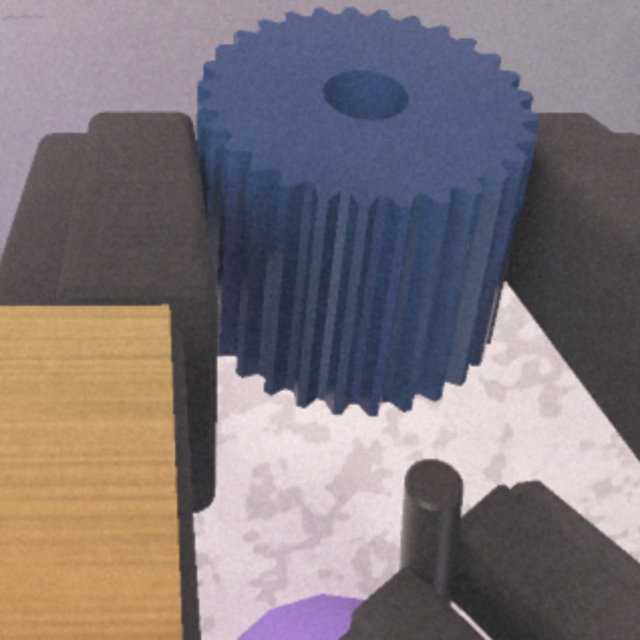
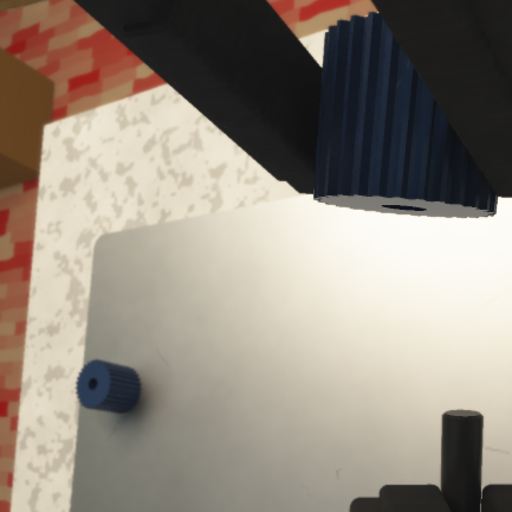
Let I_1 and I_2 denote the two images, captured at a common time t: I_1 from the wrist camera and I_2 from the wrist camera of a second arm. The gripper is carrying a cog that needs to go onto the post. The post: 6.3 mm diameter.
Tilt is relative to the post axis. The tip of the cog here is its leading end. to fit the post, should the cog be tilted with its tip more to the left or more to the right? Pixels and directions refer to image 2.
right
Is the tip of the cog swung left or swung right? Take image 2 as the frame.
It's swung left.
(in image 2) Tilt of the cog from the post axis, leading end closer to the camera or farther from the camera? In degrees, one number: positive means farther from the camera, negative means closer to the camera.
1
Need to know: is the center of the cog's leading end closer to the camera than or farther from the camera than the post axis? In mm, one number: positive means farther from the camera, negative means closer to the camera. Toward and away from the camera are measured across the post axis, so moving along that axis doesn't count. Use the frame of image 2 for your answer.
4
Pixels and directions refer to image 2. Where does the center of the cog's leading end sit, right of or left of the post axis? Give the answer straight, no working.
Left
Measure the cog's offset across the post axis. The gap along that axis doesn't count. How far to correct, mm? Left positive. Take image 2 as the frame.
-9 mm
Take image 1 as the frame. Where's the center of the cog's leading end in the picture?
(340, 293)
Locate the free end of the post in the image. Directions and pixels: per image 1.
(434, 481)
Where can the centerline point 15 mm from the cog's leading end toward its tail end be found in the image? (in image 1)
(356, 166)
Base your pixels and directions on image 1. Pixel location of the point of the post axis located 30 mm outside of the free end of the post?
(451, 284)
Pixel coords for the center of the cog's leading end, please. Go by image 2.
(404, 207)
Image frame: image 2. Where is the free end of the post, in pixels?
(462, 412)
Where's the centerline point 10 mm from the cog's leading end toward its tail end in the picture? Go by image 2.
(410, 138)
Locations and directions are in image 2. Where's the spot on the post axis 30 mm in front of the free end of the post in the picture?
(468, 207)
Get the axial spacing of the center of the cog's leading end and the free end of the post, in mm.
30
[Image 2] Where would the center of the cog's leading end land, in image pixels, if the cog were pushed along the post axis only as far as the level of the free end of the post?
(402, 406)
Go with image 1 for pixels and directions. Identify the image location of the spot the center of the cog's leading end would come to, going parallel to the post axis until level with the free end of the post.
(338, 493)
